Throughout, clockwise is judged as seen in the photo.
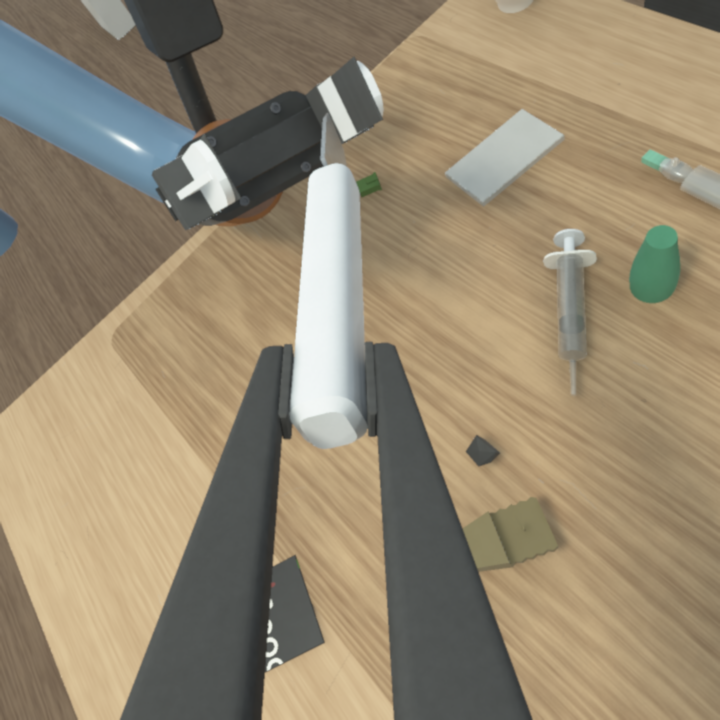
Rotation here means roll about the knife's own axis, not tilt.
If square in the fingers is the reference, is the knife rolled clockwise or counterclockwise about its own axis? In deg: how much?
Counterclockwise, 19.8 degrees
